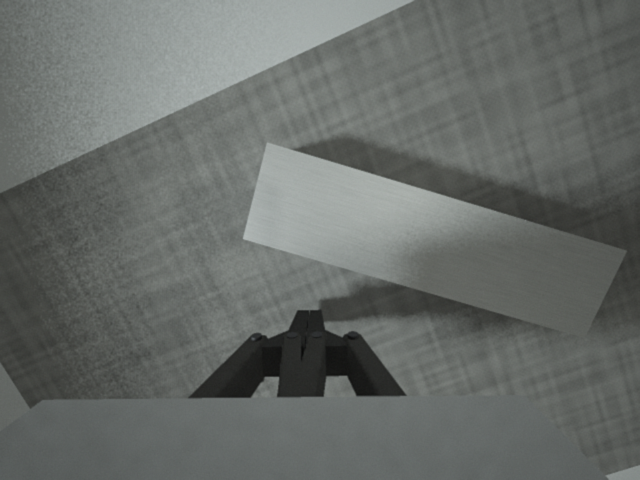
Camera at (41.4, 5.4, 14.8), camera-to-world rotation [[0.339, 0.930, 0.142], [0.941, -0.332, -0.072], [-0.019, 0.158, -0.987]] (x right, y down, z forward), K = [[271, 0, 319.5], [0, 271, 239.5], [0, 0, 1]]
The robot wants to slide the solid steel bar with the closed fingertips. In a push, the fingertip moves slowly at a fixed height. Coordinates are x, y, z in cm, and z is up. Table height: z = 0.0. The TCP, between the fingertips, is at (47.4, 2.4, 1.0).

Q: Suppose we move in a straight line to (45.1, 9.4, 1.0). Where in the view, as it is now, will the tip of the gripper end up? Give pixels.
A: (423, 238)

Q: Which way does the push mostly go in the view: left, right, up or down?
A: right

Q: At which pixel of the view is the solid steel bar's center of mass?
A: (421, 239)

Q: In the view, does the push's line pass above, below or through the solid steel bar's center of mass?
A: Through it

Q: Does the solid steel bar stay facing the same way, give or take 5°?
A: Yes
